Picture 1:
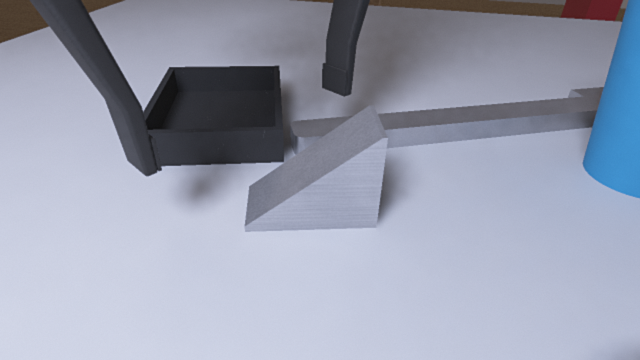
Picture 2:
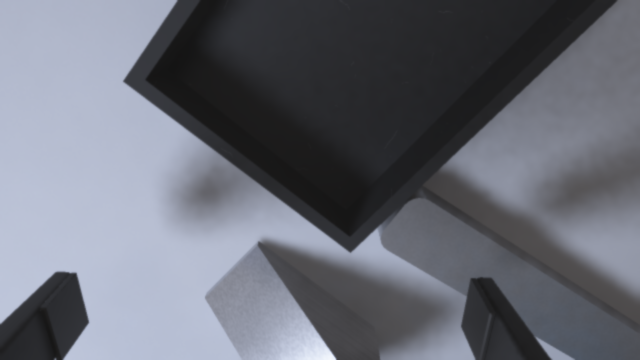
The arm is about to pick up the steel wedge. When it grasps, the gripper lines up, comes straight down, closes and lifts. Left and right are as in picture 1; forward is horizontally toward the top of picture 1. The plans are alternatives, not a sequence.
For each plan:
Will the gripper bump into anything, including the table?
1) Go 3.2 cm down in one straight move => Yes
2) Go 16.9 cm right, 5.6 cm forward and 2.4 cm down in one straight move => Yes
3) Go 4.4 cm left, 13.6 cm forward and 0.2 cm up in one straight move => No
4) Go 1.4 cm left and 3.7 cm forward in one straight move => No
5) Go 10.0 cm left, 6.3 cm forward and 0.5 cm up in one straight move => No
